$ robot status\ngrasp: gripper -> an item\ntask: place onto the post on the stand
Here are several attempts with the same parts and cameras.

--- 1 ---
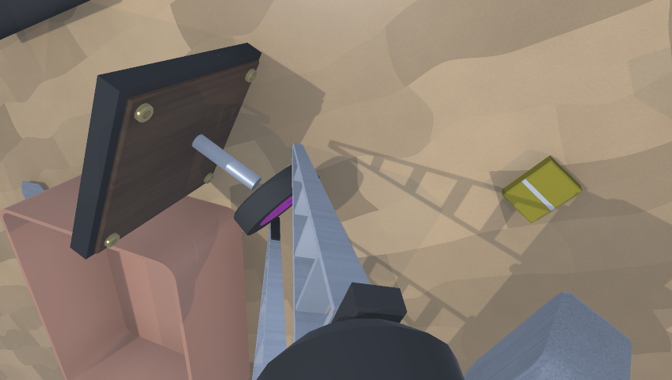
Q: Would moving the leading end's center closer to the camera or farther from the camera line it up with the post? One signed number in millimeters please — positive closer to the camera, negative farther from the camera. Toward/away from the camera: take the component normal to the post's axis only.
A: 3.1

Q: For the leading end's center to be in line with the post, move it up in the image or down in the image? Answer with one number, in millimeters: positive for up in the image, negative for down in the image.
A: -1.7

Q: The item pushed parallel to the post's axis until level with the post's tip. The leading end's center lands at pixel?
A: (260, 181)

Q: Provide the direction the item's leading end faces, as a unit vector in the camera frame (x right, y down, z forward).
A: [-0.64, -0.77, 0.06]

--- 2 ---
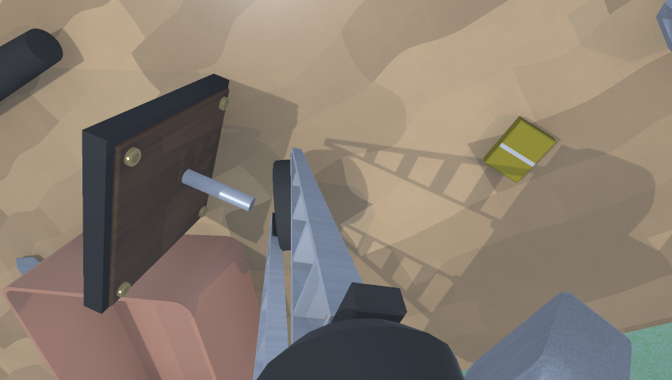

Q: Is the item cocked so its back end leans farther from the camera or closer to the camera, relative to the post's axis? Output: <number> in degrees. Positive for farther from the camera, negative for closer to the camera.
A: 4

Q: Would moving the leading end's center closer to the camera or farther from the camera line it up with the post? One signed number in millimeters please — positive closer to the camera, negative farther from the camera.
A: 0.6

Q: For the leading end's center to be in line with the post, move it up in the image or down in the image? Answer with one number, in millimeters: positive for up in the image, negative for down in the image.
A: -4.1

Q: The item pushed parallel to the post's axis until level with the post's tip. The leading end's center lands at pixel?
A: (256, 196)

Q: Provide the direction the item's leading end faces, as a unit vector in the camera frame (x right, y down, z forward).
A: [-0.99, 0.08, -0.07]

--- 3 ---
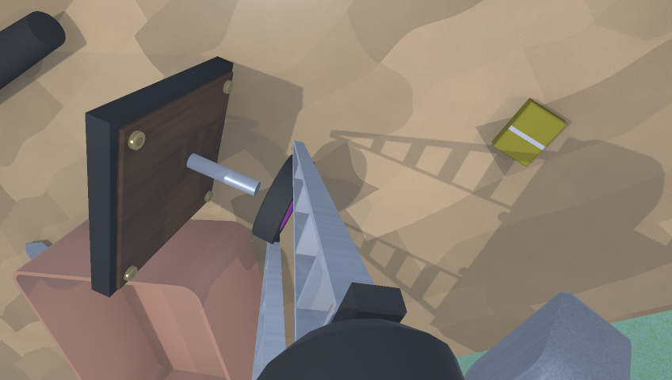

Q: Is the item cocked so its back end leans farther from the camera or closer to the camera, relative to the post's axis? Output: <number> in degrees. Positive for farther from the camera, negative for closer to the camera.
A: 3

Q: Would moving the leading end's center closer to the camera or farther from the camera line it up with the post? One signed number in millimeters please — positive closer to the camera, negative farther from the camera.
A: -0.9

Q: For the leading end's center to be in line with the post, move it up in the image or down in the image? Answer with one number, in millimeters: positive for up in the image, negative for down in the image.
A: -1.3

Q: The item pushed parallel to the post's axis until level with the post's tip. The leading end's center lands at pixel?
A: (258, 186)

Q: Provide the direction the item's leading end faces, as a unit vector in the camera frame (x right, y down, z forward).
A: [-0.89, -0.45, -0.01]

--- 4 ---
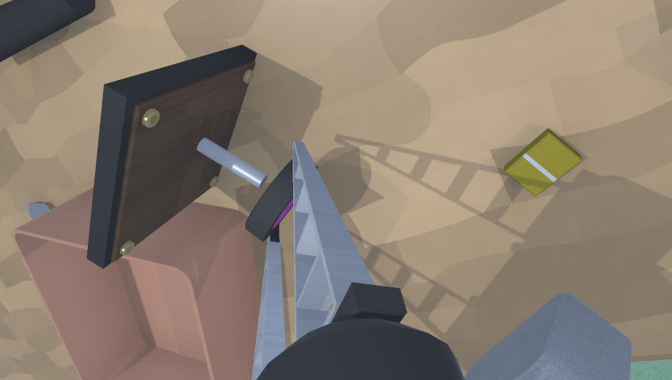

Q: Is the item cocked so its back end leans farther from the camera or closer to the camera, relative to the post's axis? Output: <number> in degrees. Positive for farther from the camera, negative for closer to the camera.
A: 3

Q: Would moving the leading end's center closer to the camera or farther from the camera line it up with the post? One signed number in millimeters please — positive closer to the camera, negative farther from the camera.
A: -0.6

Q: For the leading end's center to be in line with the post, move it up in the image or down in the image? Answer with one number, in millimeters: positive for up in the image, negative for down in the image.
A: 1.4

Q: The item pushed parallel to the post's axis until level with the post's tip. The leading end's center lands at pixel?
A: (261, 184)

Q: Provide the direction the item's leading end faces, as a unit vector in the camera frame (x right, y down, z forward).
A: [-0.81, -0.59, 0.00]

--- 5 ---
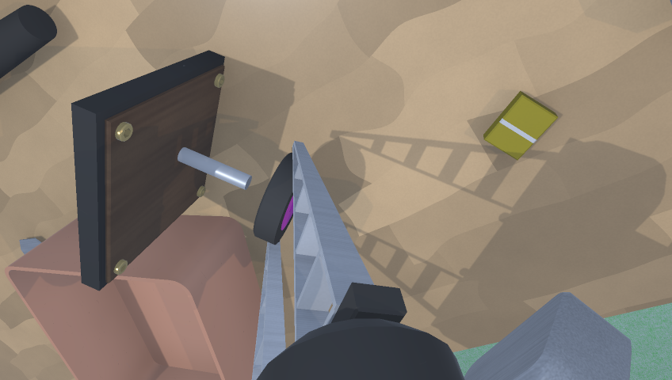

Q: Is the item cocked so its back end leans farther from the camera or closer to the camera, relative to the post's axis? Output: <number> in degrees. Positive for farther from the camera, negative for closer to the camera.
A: 0

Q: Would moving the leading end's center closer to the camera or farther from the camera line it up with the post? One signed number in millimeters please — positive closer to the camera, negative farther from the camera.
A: 0.0

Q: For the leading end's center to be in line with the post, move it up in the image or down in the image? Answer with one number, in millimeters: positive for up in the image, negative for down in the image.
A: 0.0

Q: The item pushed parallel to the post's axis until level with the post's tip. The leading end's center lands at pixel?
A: (248, 182)

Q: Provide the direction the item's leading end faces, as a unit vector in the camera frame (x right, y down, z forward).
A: [-0.92, -0.39, 0.04]

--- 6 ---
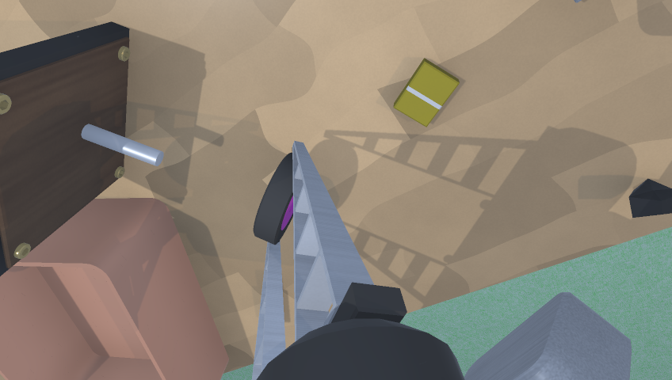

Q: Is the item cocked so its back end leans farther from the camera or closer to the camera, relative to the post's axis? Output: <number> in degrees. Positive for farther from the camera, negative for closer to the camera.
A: -5

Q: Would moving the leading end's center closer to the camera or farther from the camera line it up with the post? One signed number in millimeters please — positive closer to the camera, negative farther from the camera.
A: 1.2

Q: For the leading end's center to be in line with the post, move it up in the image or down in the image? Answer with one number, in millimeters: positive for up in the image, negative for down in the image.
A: -3.3

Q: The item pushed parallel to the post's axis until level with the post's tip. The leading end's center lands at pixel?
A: (163, 152)

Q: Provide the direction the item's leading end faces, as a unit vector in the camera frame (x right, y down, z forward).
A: [-0.92, -0.39, 0.04]
